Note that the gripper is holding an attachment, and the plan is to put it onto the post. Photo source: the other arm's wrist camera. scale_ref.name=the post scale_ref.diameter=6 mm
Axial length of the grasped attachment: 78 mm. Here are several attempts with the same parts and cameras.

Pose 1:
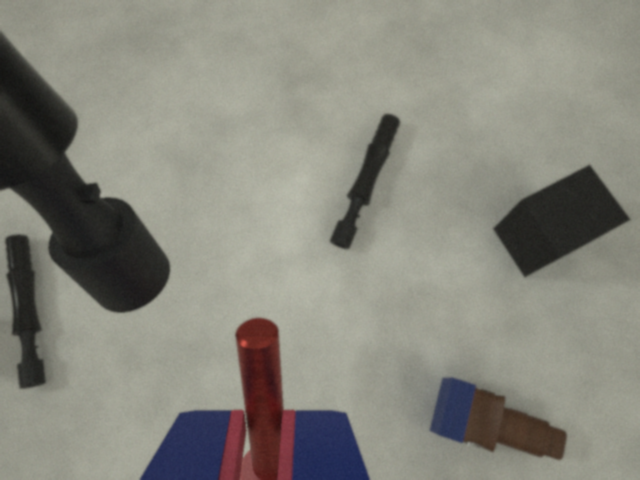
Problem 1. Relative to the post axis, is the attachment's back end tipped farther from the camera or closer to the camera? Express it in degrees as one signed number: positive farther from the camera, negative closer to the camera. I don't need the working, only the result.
-18
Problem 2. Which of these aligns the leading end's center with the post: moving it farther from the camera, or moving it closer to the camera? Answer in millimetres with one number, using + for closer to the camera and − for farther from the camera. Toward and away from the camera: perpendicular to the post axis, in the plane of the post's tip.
12.1
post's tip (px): (256, 330)
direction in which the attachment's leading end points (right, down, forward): [0.14, 0.57, 0.81]

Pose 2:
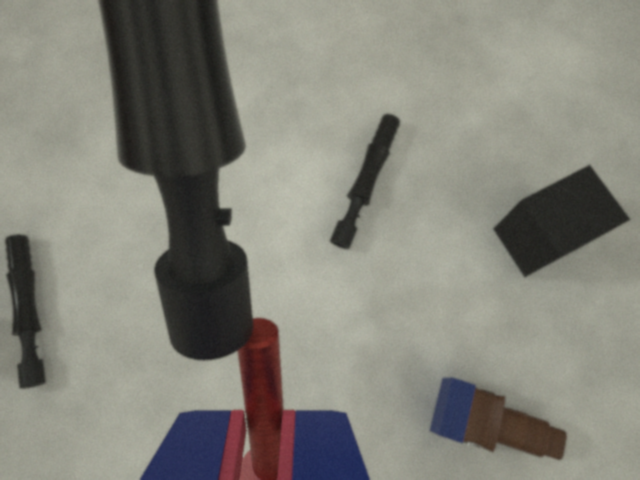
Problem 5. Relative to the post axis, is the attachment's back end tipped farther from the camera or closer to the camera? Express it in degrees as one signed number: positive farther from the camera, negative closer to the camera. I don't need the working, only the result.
-1
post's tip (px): (256, 330)
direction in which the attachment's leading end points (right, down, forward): [-0.01, 0.83, 0.56]
